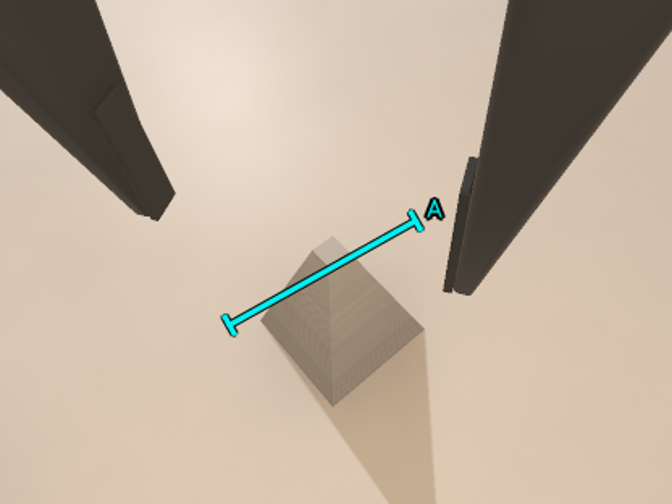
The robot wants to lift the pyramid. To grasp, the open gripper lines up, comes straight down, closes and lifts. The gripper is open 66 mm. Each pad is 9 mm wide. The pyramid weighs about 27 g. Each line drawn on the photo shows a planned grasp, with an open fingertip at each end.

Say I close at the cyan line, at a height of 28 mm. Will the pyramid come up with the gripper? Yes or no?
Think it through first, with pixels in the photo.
Open fingertips: (229, 325) and (415, 220)
Way in: clear.
The fingers overlap it by 19 mm from their tips.
Width at the pads: 20 mm
Once gripped, the pads press on it about 20° from head-on.
Weight: about 27 g
Center of mass: (339, 306), 6 mm horizontally from the middle of where it's gripped
The pads can hold that.
Answer: Yes
